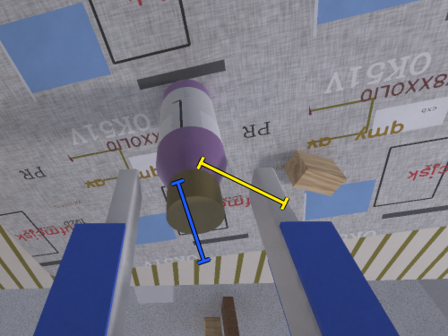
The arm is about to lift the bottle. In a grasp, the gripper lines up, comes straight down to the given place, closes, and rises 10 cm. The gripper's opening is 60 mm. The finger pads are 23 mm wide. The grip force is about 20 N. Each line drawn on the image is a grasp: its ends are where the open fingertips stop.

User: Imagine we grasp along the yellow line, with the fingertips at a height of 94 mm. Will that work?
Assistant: No.
